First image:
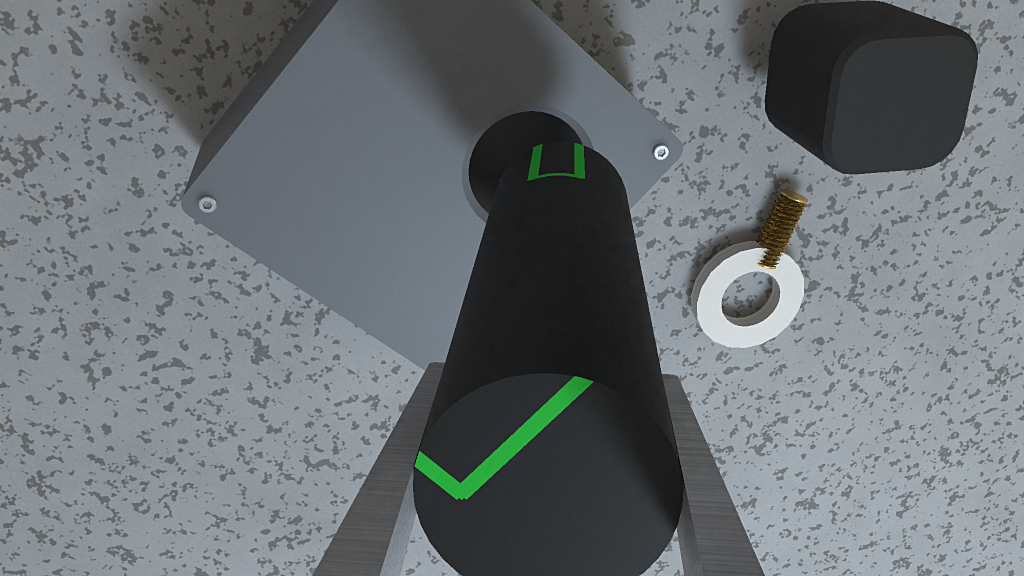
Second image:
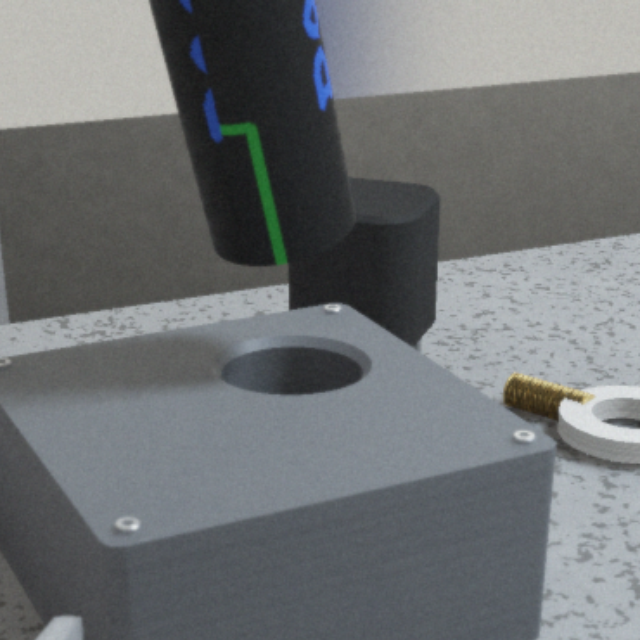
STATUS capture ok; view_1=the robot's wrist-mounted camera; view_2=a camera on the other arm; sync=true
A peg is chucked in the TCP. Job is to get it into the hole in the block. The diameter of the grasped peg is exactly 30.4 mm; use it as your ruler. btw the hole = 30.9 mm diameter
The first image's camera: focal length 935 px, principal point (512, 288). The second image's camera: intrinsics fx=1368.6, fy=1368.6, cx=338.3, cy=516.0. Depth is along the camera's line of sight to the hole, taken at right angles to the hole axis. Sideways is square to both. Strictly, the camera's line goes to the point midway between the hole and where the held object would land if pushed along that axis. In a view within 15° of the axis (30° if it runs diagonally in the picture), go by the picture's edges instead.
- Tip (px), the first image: (560, 207)
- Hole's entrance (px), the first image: (529, 172)
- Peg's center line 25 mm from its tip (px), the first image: (558, 242)
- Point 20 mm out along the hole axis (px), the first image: (545, 201)
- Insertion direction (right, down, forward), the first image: [-0.17, -0.45, 0.87]
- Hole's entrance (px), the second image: (291, 363)
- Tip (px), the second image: (284, 229)
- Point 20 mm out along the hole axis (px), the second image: (290, 274)
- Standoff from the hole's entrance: 29.1 mm
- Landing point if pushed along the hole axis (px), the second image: (286, 360)
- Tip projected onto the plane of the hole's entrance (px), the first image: (535, 164)

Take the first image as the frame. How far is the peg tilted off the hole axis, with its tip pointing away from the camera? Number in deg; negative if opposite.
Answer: +12

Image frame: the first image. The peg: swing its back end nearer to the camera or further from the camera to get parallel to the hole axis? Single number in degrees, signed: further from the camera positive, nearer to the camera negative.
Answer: +12

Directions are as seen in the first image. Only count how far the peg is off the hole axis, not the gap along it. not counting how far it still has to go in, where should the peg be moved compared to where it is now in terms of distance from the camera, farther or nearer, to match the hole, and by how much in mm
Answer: farther, 1.1 mm

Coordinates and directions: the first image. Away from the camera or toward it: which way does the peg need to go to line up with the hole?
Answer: away
